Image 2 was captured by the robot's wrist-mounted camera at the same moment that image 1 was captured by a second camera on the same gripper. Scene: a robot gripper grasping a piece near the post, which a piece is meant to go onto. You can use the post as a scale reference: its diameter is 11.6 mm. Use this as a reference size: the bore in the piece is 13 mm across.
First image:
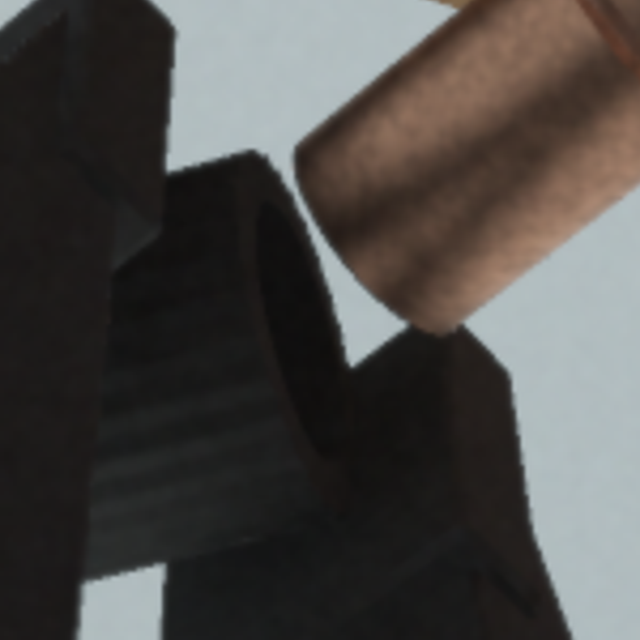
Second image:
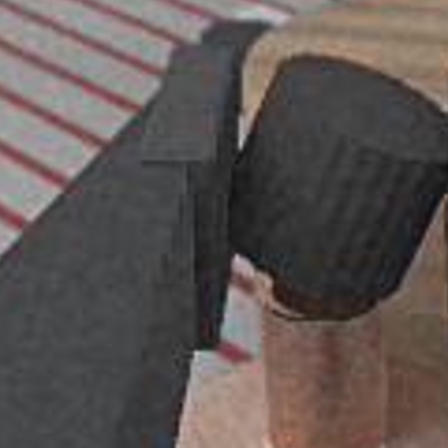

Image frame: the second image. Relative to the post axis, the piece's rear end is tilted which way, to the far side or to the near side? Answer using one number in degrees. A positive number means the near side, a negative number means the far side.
-1
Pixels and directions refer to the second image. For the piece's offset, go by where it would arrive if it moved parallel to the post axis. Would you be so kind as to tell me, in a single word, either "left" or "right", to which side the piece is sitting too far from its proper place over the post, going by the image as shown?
left
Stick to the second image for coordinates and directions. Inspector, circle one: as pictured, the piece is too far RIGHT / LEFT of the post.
Left
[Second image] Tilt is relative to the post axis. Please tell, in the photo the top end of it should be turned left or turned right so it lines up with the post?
left
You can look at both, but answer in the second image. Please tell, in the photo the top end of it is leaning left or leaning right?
right
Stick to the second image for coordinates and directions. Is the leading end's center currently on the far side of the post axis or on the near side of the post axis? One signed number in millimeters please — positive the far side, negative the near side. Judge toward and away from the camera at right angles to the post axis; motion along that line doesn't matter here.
-1
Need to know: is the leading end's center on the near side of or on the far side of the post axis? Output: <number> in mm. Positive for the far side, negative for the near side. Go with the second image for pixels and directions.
-1
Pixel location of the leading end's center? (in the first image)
(301, 331)
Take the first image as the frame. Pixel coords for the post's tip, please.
(372, 237)
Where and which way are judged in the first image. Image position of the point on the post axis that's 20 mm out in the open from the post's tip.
(77, 472)
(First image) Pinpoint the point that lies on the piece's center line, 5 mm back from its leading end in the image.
(204, 357)
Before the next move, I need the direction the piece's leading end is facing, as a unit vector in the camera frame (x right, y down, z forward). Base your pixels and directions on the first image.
[0.94, -0.27, -0.23]
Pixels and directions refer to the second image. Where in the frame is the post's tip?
(321, 287)
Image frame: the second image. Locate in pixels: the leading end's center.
(308, 245)
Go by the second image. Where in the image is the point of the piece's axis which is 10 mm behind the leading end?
(350, 153)
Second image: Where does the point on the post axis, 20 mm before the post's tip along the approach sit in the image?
(314, 93)
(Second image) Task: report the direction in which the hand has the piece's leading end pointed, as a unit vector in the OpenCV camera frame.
[-0.39, 0.86, 0.33]
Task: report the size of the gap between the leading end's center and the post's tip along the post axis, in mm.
5
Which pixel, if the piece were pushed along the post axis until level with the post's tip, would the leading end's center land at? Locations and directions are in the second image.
(310, 296)
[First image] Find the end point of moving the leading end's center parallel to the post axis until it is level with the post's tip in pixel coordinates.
(385, 265)
